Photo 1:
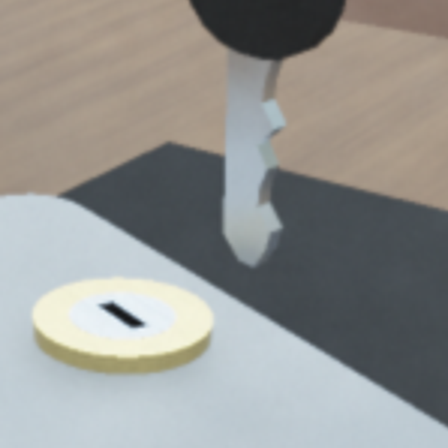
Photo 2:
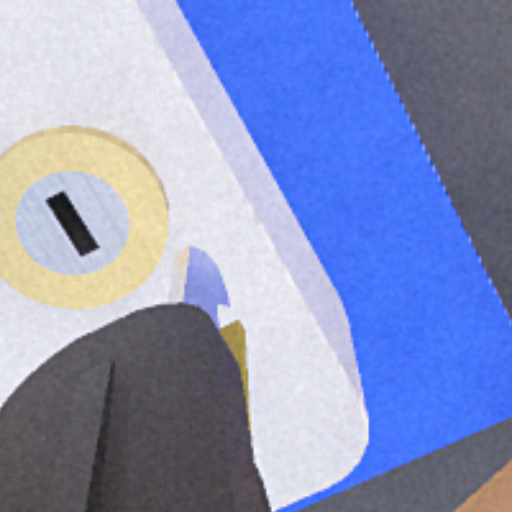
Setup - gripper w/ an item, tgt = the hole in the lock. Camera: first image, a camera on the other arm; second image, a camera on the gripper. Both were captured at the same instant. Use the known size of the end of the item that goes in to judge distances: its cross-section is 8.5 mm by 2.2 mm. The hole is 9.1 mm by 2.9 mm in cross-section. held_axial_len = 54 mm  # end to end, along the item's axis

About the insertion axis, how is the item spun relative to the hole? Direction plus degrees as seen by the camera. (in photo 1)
CCW 7.8°
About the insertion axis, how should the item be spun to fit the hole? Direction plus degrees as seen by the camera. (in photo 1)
CW 7.8°
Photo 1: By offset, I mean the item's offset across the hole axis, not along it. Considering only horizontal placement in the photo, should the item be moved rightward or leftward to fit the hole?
It should be moved leftward.
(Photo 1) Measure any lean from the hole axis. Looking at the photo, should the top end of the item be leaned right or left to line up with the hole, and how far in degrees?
Right, 2.7°
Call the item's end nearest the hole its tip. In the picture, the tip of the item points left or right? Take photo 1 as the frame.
right
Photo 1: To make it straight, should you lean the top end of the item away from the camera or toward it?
away
